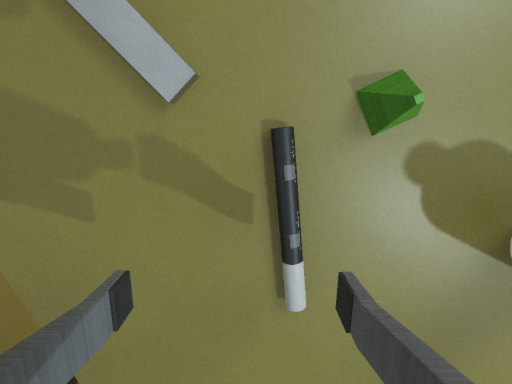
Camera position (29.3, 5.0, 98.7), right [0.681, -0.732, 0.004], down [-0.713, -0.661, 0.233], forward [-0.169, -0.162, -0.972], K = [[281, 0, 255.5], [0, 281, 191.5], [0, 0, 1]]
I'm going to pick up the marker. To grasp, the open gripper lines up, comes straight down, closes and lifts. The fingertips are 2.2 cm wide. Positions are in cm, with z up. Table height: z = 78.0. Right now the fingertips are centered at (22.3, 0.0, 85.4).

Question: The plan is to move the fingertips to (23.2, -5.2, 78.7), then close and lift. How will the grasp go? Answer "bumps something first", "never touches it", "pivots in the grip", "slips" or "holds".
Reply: holds
